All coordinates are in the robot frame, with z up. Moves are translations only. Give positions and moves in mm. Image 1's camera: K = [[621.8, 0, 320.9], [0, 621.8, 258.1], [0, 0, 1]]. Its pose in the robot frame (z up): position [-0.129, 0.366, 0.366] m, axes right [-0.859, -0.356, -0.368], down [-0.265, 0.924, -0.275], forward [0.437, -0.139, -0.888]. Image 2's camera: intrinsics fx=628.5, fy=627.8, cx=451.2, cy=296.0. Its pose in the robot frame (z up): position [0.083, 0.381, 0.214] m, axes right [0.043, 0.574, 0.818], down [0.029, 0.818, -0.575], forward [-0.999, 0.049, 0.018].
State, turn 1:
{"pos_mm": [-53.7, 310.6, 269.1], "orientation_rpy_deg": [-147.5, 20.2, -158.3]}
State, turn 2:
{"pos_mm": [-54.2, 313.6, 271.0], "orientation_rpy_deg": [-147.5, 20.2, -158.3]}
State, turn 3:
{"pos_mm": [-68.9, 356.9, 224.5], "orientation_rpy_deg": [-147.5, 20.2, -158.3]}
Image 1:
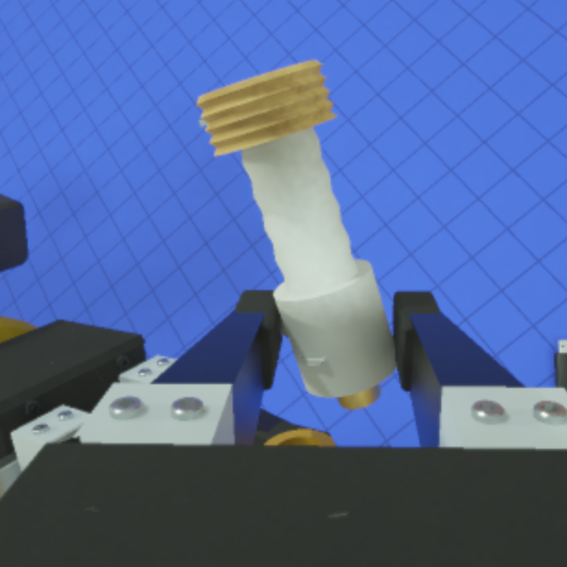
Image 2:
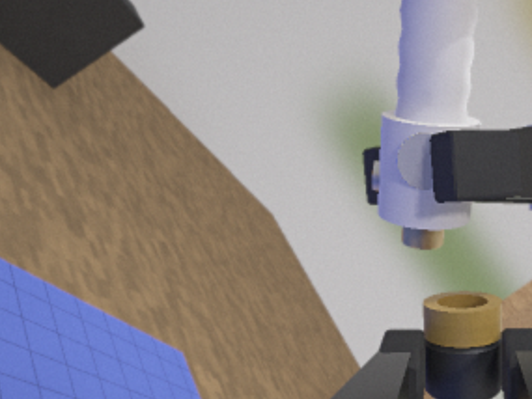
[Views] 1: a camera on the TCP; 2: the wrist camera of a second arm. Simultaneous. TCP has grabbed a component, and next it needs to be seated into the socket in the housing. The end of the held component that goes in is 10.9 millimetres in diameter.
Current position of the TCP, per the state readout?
[-68.9, 356.9, 224.5]

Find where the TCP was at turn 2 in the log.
[-54.2, 313.6, 271.0]

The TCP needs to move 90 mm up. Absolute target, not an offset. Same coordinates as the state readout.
[-68.9, 356.9, 314.5]
